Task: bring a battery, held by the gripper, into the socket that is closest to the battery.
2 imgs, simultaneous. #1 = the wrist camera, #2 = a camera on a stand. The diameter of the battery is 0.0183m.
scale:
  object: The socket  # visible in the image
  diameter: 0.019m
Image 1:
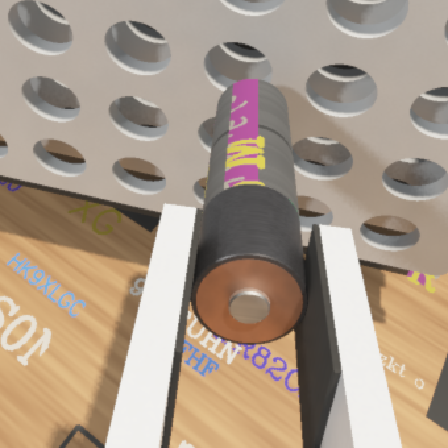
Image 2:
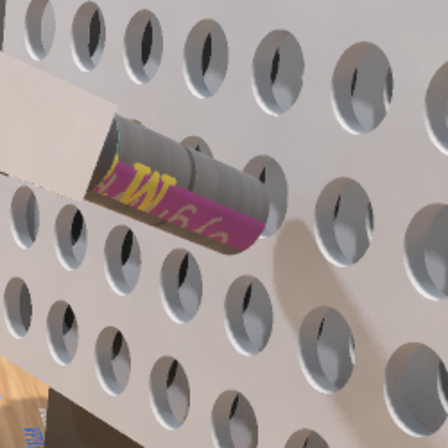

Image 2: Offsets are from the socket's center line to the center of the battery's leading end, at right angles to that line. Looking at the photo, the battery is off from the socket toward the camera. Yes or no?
Yes
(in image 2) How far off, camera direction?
5.6 mm too close to the camera.
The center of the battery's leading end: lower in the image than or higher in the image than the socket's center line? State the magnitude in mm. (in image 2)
4.2 mm lower
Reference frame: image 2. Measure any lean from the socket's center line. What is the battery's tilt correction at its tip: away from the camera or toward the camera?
The tip needs 11° toward the camera.
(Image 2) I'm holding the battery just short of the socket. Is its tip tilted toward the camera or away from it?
Away from the camera.
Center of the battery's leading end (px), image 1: [252, 110]
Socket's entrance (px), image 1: [237, 69]
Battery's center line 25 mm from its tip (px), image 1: [251, 162]
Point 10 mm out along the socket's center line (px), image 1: [230, 95]
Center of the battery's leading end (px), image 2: [238, 215]
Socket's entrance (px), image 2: [262, 196]
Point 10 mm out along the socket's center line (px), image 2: [226, 197]
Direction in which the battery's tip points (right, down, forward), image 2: [0.73, 0.24, 0.65]
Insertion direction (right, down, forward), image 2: [0.87, -0.05, 0.50]
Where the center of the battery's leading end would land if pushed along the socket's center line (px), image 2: [277, 214]
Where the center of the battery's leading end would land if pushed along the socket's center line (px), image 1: [259, 82]
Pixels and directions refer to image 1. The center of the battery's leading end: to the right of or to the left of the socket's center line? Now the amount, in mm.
6.5 mm right
